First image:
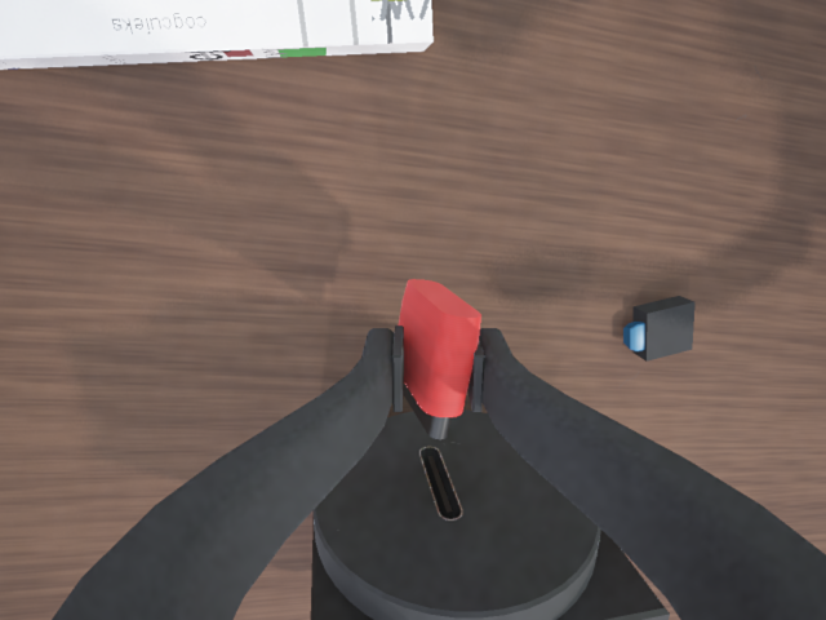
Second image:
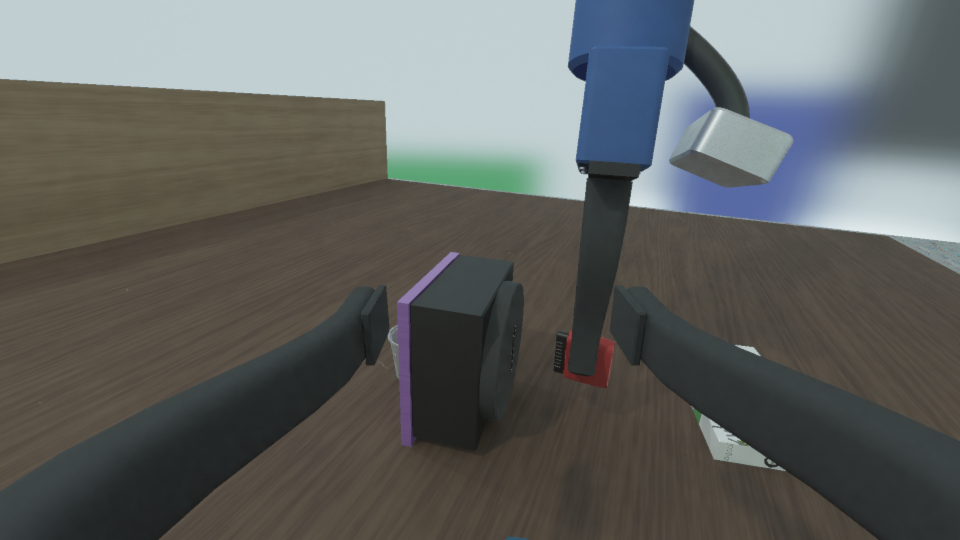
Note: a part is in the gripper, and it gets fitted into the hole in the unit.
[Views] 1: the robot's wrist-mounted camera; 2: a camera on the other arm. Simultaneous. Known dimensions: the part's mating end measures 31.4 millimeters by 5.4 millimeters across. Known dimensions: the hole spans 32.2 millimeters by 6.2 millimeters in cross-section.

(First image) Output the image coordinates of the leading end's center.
[419, 407]

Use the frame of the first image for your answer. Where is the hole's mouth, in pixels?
[439, 479]

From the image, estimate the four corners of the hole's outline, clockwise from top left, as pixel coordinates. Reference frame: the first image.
[418, 448], [436, 446], [463, 516], [441, 519]

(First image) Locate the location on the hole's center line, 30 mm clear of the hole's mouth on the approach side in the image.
[441, 392]

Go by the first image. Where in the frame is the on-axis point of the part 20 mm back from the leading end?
[432, 342]

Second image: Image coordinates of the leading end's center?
[556, 351]

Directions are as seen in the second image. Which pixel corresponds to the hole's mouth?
[512, 349]

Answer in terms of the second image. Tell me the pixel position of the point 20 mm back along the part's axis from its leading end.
[588, 359]

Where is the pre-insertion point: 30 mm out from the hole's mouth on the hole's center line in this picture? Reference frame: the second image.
[561, 358]

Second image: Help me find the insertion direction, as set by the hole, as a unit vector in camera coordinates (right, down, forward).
[-0.97, -0.13, 0.23]

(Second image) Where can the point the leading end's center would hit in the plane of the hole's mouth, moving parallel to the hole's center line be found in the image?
[514, 344]

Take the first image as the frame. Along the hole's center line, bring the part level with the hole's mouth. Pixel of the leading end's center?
[419, 483]

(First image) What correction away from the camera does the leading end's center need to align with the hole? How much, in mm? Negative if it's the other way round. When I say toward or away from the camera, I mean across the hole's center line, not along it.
1.9

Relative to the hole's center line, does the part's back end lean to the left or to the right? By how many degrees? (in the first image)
9.5 degrees right

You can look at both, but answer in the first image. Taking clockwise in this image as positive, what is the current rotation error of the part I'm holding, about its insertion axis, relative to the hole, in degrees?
-8.7°

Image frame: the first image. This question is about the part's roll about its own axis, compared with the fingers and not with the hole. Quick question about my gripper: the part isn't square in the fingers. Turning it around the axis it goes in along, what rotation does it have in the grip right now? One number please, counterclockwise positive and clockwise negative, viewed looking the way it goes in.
19.5°

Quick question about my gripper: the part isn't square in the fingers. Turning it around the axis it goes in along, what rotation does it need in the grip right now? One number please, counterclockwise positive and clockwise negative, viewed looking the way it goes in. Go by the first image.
-19.5°

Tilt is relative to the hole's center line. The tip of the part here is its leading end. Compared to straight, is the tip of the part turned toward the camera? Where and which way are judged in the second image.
No

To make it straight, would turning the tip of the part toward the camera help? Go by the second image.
Yes

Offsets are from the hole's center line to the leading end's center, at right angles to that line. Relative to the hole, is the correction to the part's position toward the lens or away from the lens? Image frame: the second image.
Toward the lens
